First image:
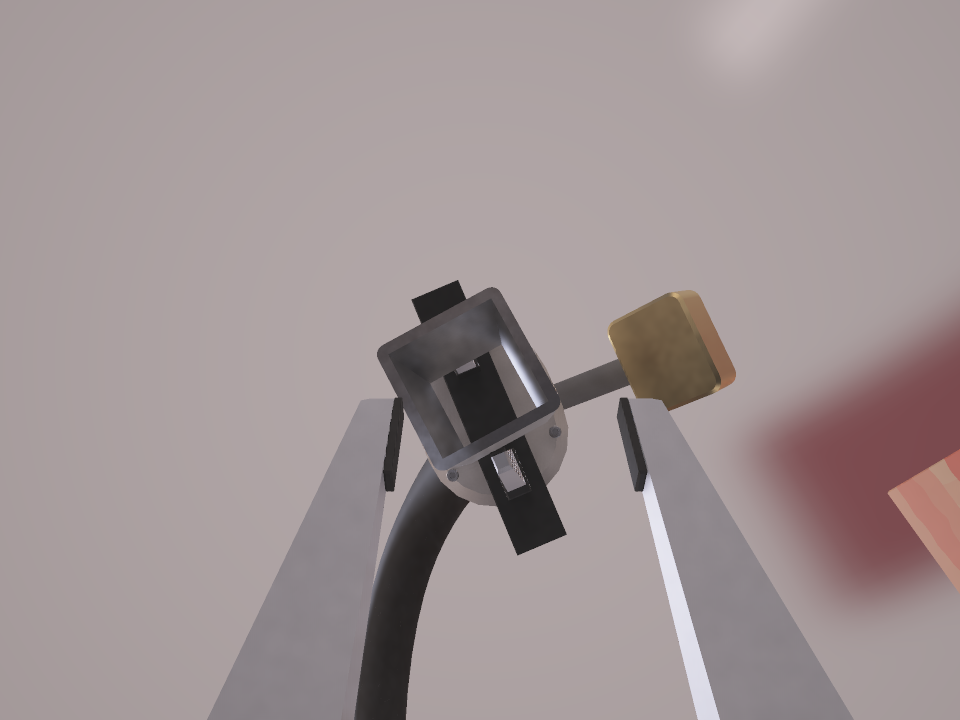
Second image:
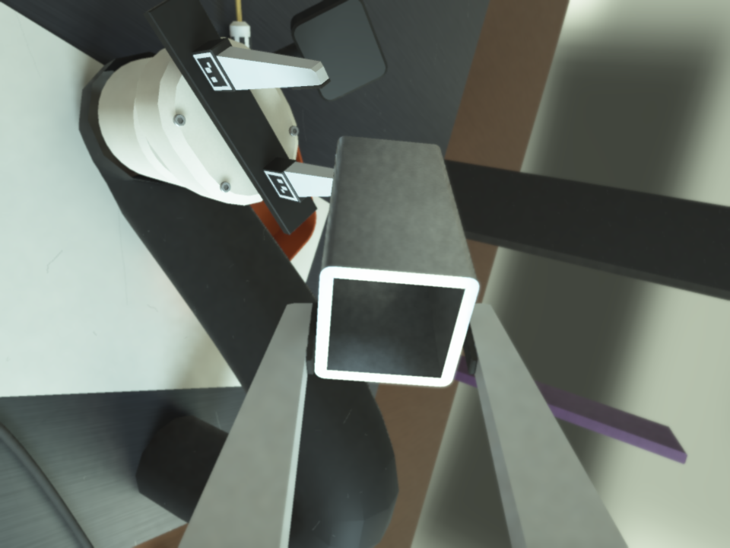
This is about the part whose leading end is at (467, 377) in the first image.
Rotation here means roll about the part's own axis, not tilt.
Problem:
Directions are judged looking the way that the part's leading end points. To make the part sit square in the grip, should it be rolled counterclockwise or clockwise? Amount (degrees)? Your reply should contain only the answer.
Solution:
Counterclockwise, 6°
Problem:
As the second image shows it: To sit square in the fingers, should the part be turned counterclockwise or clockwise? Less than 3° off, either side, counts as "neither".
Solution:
Counterclockwise
